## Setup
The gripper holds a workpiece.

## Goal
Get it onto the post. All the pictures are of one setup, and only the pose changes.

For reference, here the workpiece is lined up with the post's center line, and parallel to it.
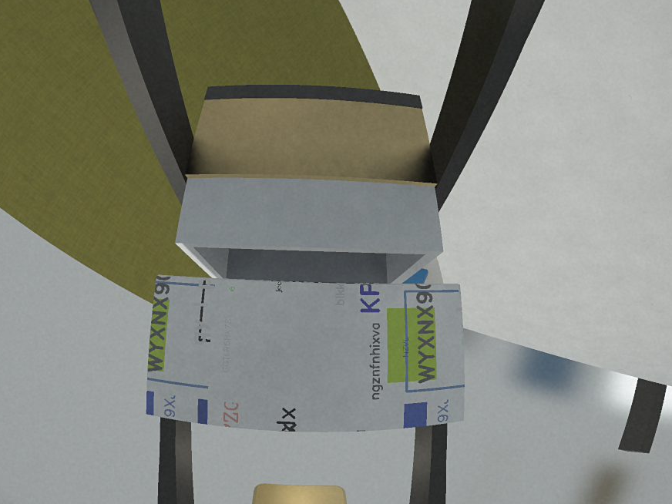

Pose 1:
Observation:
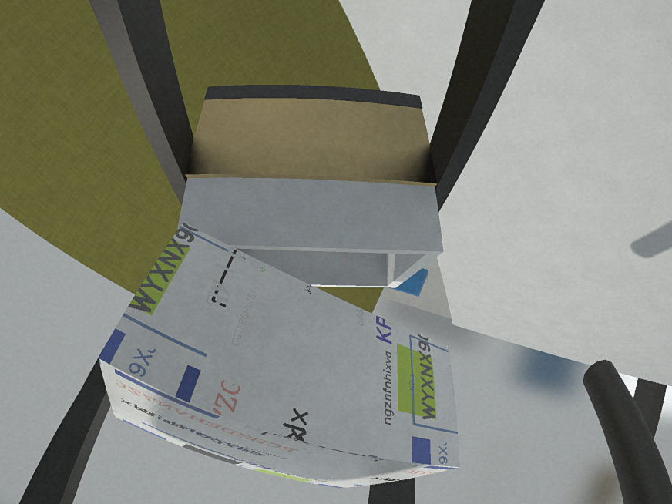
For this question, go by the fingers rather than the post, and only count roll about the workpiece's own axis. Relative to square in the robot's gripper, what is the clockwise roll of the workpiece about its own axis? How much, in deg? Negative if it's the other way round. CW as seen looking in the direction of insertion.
0
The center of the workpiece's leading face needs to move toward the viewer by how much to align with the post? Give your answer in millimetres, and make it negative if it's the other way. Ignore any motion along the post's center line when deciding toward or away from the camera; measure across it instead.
-3.6
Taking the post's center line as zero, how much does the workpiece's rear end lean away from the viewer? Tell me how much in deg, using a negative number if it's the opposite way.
-30
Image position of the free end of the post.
(308,271)
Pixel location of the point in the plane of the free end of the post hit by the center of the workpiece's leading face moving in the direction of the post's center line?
(291,266)
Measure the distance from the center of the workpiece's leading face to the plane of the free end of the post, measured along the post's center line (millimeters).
17.9

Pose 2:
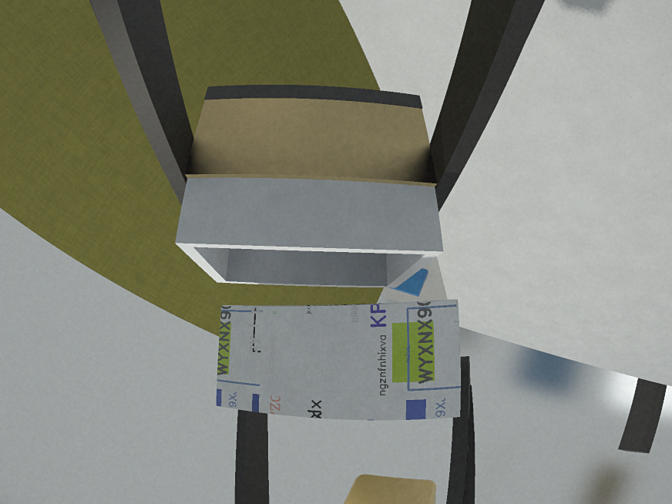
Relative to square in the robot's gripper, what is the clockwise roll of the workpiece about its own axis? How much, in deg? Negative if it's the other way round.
+15
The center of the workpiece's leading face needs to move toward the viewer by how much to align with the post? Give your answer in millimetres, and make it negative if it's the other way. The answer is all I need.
+18.7
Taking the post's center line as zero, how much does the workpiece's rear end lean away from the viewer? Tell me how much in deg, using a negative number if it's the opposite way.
0
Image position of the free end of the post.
(308,271)
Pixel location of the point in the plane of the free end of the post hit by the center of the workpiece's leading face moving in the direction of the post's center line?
(344,286)
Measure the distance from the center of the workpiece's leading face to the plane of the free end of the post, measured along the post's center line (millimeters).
8.7

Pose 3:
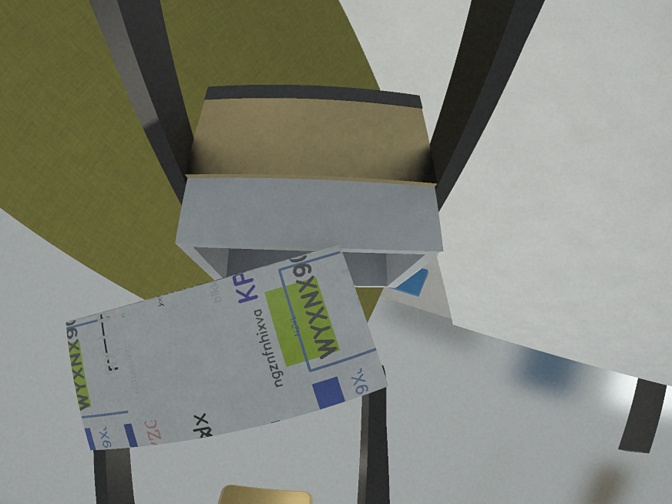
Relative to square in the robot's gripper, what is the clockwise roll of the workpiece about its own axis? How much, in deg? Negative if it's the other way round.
+2
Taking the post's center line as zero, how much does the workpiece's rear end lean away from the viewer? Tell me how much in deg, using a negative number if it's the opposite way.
-4
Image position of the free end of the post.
(308,271)
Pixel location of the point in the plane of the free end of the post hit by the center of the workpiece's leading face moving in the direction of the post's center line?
(218,266)
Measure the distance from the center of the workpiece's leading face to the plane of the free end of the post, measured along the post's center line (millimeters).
10.2

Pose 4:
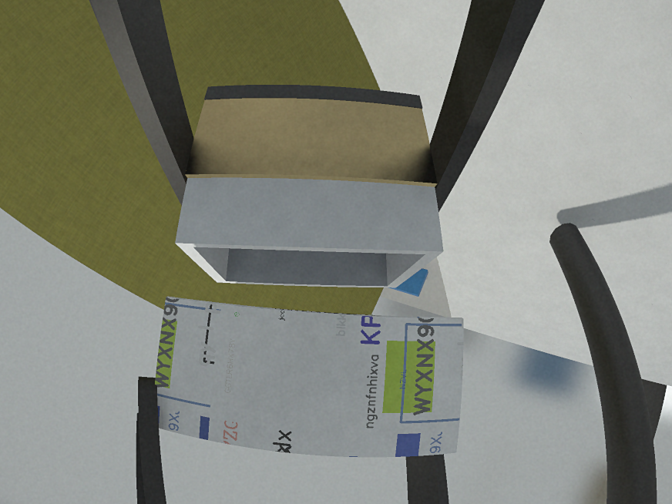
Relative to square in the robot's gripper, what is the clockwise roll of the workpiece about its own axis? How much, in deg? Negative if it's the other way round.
-30
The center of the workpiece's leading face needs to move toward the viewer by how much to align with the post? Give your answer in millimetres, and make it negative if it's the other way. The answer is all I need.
+2.5
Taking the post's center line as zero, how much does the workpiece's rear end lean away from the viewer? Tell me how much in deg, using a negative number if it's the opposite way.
0
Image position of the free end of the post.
(308,271)
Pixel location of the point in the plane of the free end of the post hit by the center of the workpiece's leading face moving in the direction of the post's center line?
(315,273)
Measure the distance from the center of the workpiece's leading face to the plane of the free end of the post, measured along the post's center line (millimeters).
12.6

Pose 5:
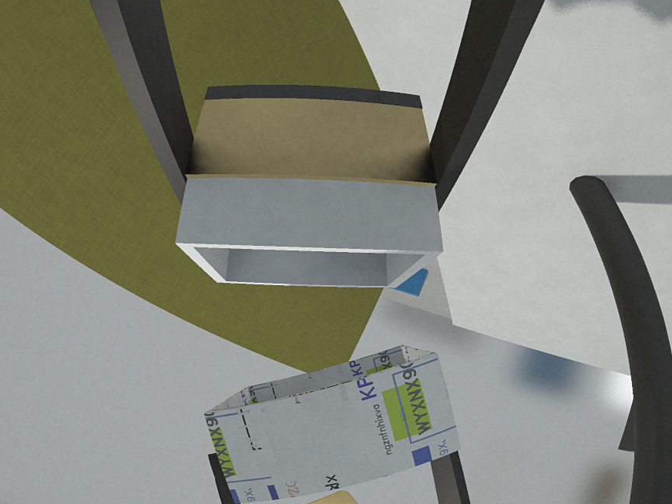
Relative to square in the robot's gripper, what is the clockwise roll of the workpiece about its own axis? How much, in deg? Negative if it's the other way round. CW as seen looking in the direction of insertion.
-25
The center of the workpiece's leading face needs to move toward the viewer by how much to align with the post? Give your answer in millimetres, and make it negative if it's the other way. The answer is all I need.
+20.5
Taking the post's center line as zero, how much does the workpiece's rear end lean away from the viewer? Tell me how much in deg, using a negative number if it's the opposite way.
+4
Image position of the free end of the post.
(308,271)
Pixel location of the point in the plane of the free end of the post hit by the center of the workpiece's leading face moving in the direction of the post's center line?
(323,287)
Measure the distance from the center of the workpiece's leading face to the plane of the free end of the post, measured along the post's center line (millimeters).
27.8

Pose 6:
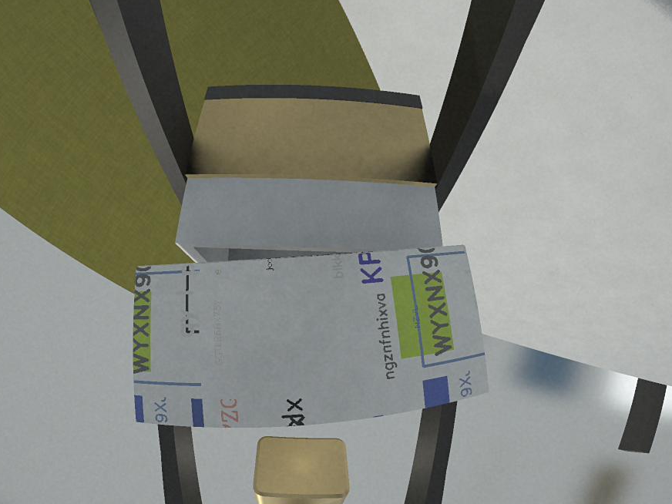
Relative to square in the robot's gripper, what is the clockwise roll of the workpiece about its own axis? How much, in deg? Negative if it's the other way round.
0
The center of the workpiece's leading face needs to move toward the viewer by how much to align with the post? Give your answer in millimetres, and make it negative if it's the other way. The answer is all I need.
-6.6
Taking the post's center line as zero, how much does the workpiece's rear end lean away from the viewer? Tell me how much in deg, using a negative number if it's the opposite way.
-1
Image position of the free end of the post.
(308,271)
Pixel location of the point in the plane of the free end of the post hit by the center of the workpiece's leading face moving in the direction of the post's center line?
(302,263)
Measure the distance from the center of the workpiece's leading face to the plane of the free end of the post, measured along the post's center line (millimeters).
4.8

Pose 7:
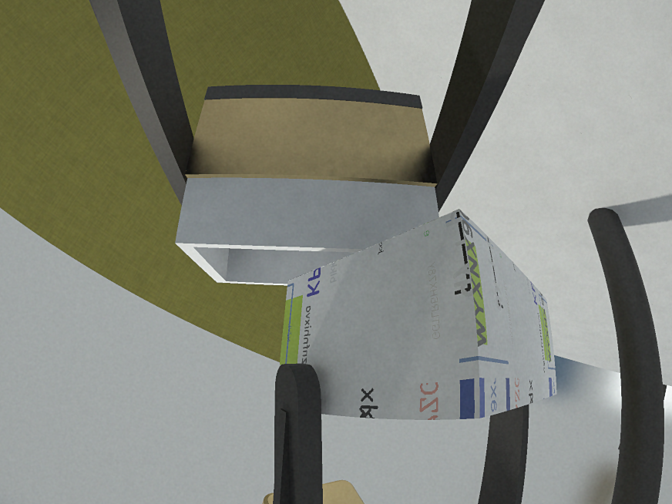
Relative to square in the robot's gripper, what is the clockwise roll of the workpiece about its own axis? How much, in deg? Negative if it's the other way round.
+14
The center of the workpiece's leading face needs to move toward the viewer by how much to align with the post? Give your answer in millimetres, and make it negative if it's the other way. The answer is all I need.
-0.2
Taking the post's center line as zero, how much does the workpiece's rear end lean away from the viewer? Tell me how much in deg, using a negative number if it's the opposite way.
-8
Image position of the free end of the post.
(308,271)
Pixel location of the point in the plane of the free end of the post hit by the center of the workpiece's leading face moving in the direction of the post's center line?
(438,265)
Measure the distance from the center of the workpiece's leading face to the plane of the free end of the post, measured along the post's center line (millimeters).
6.7
